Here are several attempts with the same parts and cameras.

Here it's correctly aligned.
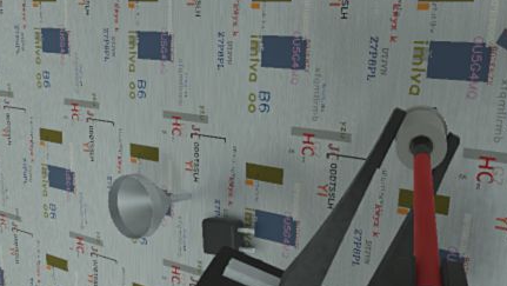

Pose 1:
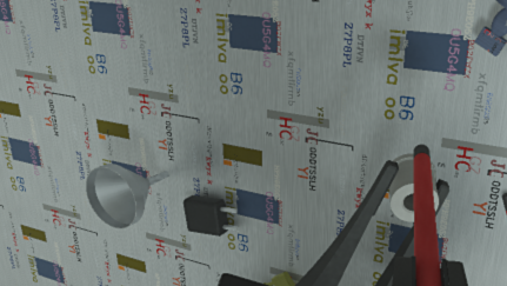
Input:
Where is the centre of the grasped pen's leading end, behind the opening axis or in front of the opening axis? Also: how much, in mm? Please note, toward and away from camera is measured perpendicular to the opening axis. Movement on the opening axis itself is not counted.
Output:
29.8 mm in front
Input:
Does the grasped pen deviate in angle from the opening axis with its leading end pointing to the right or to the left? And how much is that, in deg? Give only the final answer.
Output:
3° right

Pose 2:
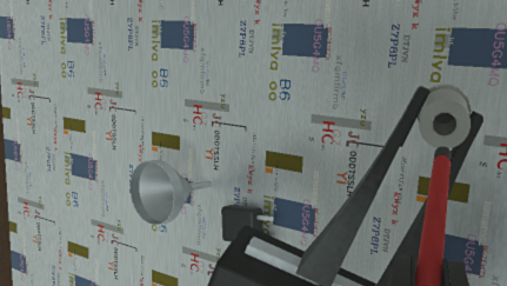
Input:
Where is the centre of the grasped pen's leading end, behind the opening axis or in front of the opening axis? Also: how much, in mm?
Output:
9.9 mm behind
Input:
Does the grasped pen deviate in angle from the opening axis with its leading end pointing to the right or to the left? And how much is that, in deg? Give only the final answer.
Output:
3° right

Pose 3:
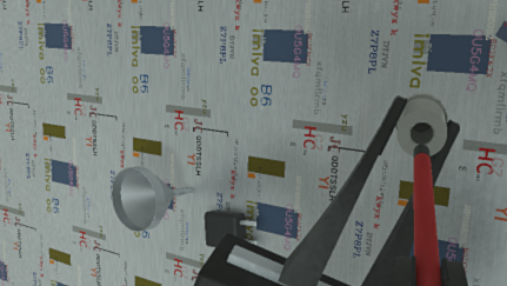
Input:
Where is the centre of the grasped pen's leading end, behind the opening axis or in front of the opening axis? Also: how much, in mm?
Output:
3.9 mm behind
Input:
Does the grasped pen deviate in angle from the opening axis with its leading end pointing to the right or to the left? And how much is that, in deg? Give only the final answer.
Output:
0°

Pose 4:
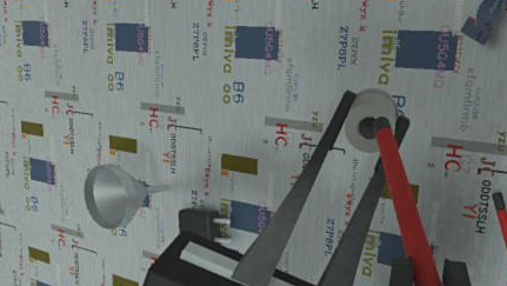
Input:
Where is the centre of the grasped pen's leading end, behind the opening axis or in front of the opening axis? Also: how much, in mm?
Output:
7.2 mm in front
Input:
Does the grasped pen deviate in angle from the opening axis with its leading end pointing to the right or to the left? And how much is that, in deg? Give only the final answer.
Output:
11° left

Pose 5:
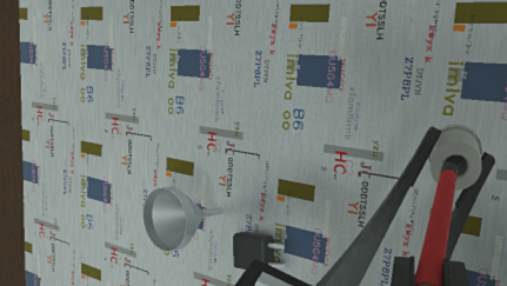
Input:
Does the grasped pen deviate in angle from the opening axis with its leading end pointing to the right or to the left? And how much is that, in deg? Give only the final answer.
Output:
3° right

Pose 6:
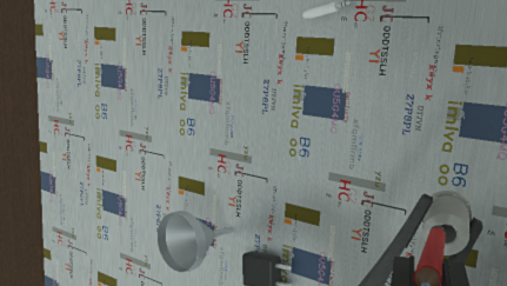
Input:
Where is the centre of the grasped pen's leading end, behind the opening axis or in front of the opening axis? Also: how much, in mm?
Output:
8.6 mm in front

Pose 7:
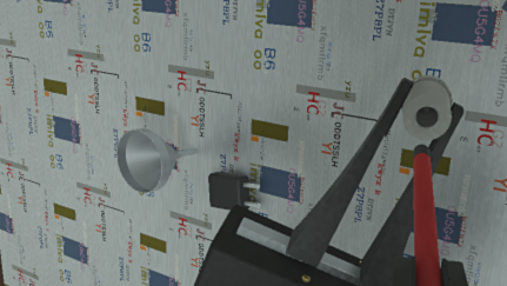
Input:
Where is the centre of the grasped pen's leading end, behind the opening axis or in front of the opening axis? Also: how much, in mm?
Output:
6.0 mm behind
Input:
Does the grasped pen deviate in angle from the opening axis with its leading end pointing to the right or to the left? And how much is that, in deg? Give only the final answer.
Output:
1° left
